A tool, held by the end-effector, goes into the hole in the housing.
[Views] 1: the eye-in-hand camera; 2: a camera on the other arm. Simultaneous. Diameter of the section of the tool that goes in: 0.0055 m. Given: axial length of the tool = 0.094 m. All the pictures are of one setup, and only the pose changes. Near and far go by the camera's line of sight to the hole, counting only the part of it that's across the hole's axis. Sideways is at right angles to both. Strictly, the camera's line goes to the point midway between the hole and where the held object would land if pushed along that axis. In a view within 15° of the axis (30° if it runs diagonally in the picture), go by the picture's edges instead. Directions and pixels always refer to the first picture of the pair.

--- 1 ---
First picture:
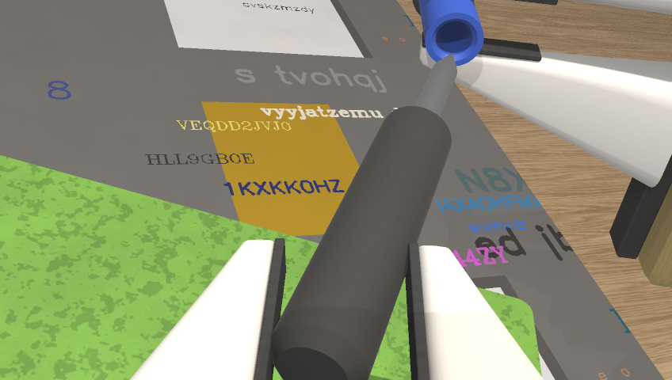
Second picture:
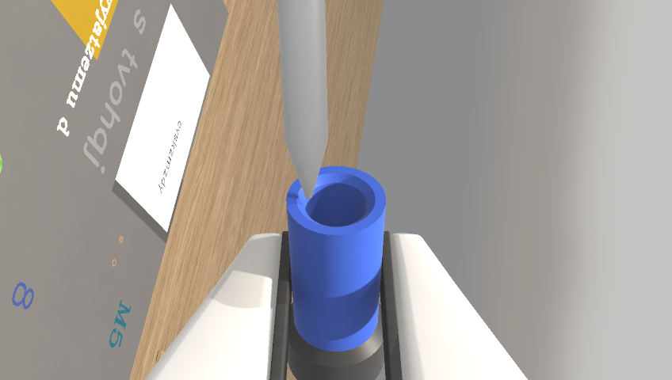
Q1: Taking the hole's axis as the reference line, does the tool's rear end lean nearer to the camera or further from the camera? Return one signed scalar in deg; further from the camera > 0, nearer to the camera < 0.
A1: -5
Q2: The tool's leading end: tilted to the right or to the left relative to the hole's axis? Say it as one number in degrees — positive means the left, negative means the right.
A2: -15
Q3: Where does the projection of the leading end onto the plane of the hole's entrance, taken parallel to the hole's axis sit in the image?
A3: (451,54)

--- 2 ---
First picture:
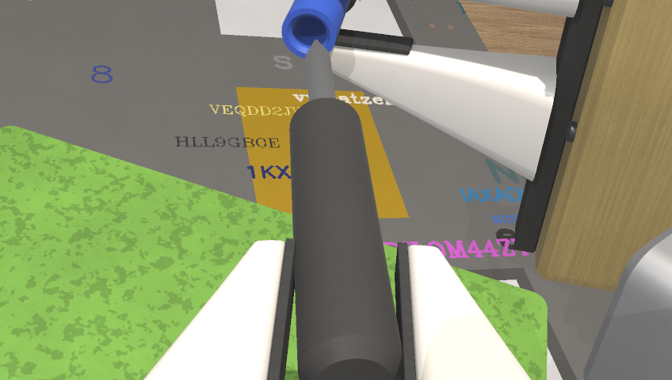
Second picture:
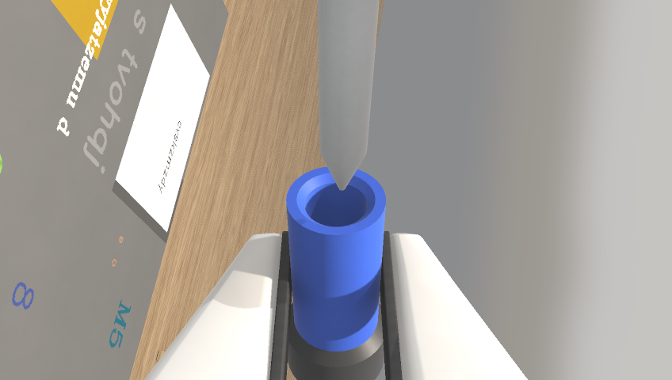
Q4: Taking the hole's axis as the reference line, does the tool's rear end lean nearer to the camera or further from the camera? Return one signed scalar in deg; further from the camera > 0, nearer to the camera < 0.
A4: -5
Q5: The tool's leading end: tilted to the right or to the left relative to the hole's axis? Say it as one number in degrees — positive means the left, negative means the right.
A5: 12
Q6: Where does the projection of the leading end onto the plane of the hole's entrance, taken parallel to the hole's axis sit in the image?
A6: (319,32)

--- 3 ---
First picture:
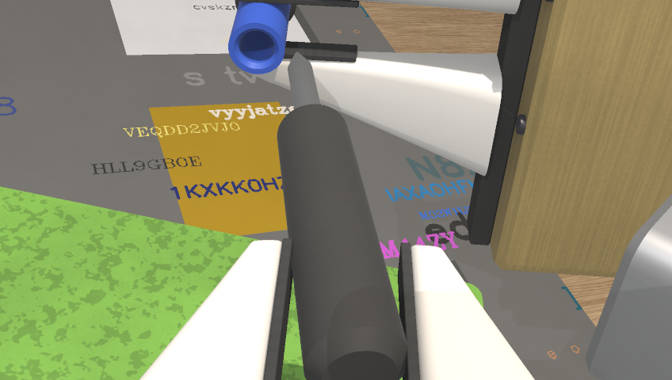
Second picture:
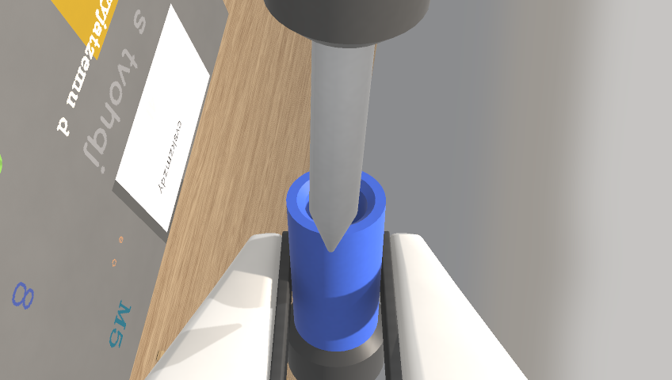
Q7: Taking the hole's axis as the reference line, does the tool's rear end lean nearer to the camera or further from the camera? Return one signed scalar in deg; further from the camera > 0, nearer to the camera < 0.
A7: -3
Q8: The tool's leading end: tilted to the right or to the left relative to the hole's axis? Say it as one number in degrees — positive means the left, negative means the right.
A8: 7
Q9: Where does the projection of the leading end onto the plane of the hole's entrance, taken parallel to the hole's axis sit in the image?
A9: (297,52)

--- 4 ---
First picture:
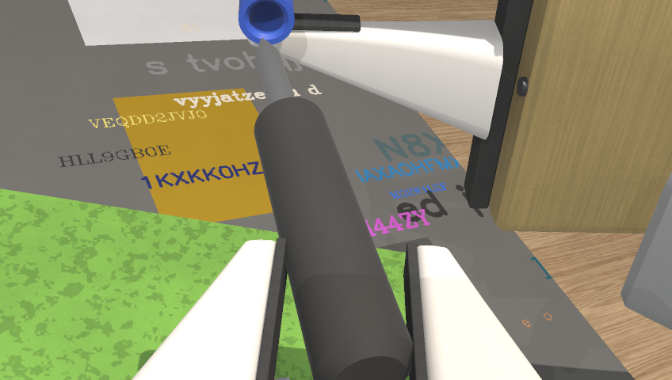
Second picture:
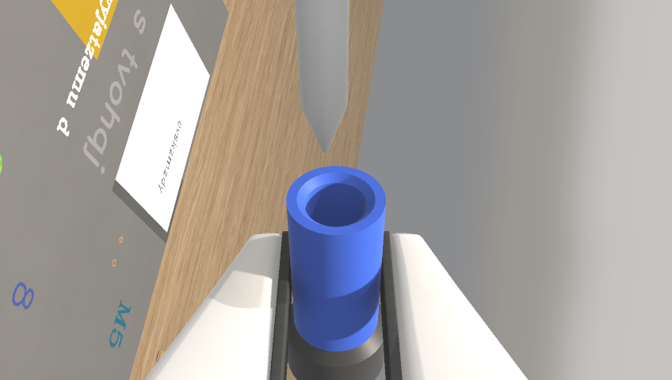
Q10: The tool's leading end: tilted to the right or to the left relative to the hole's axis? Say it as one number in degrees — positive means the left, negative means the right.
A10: 8
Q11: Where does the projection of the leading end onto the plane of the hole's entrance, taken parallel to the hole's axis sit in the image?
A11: (262,25)
